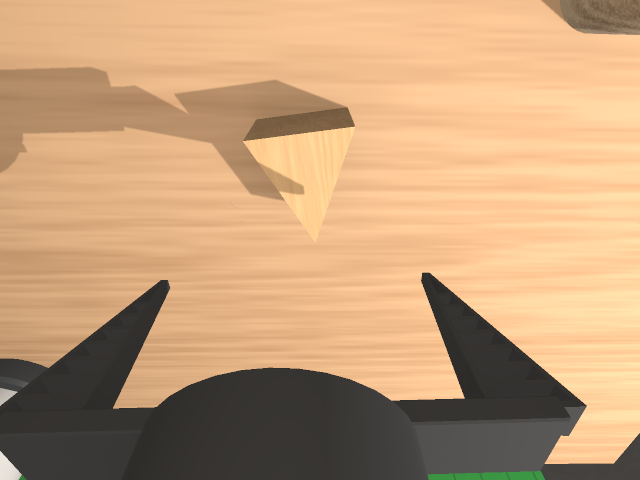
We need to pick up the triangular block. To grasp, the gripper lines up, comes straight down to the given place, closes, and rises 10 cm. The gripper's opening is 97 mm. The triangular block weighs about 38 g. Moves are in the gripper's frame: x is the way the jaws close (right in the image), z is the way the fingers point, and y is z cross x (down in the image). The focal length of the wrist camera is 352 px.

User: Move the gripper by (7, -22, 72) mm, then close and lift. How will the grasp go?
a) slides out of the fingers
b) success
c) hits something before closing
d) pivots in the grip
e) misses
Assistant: b

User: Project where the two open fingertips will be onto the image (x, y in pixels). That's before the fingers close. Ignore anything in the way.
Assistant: (220, 164) and (404, 159)
